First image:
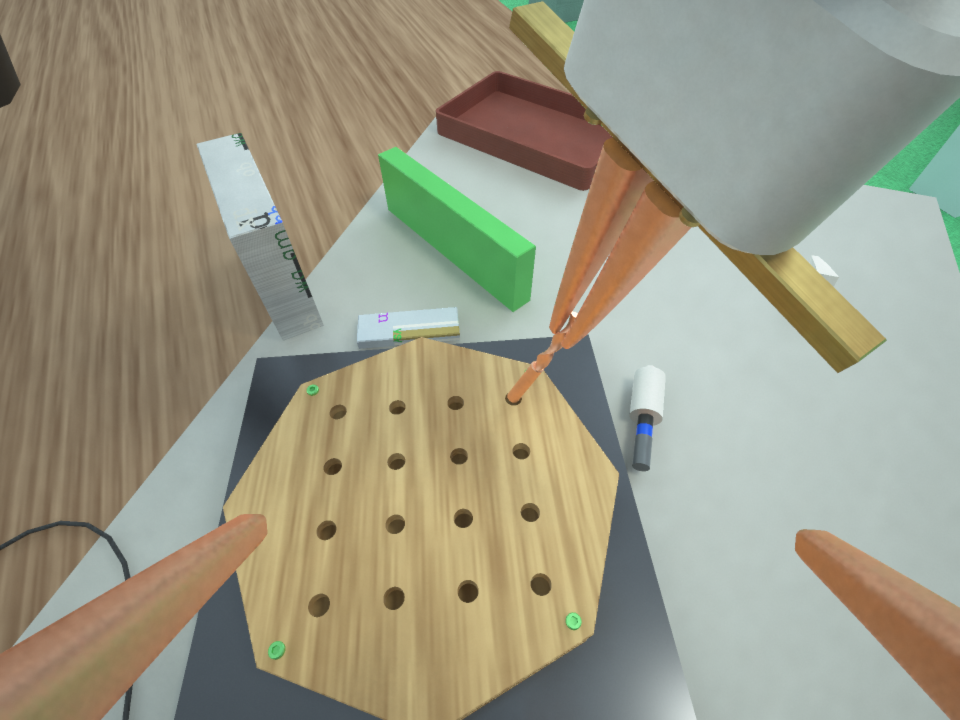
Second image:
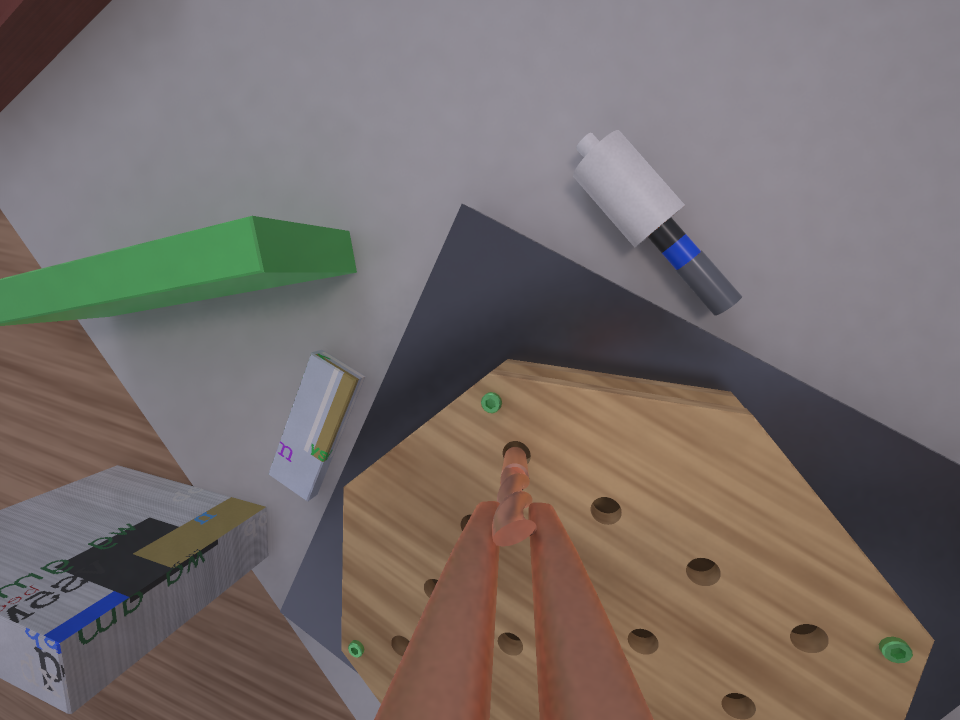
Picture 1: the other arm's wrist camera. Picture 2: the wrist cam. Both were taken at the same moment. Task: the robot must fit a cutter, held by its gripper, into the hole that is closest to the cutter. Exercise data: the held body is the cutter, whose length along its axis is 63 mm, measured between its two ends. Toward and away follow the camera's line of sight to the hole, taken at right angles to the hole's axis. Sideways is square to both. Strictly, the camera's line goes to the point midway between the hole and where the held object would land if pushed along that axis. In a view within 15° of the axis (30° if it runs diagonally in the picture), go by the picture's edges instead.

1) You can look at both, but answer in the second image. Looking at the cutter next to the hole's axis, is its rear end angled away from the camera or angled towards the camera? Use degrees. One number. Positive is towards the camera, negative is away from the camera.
19

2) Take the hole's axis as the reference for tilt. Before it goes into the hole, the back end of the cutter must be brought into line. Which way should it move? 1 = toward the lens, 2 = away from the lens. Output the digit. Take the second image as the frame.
2

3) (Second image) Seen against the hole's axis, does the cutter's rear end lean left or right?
Right

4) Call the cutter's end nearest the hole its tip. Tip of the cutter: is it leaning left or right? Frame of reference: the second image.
Left.

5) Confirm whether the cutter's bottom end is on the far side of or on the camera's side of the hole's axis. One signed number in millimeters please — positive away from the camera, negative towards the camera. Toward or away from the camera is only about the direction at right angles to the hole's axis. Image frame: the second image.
0
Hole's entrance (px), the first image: (513, 398)
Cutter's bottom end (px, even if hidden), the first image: (512, 397)
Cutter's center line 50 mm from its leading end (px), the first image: (561, 337)
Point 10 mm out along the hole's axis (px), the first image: (514, 386)
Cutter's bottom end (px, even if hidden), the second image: (515, 457)
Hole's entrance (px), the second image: (516, 454)
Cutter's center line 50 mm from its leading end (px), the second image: (514, 505)
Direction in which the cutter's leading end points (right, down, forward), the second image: [0.08, 0.07, 0.99]
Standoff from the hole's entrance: 1 mm
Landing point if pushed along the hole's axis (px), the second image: (516, 456)
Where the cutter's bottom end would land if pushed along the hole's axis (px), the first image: (512, 398)

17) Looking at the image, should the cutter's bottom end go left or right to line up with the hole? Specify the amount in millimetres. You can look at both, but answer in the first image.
0 mm
